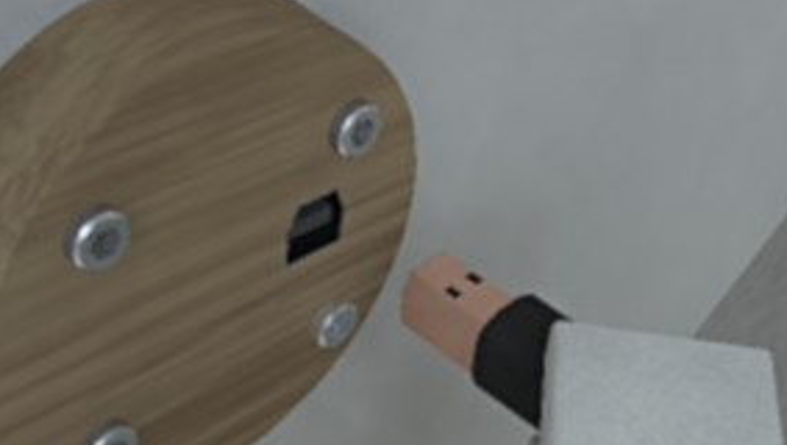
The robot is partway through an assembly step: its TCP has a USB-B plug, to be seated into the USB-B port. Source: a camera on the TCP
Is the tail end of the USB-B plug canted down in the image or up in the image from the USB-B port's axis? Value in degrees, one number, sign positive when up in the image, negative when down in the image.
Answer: 0.3
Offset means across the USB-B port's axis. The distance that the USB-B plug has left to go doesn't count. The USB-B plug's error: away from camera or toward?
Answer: Away from the camera.
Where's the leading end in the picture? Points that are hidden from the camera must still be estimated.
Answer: x=424, y=282
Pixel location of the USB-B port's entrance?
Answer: x=315, y=225
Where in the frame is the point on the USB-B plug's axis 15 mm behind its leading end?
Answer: x=521, y=351
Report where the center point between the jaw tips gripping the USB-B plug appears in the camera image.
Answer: x=642, y=413
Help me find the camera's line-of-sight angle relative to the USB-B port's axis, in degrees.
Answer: 57.0°
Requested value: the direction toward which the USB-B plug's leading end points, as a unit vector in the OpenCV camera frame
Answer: [-0.78, -0.56, 0.27]
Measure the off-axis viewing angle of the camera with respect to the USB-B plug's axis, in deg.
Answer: 62.1°
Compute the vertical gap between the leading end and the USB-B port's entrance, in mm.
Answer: 14 mm
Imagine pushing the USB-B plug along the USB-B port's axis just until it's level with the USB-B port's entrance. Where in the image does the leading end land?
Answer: x=336, y=219
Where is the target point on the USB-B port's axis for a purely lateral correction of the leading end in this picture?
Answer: x=404, y=290
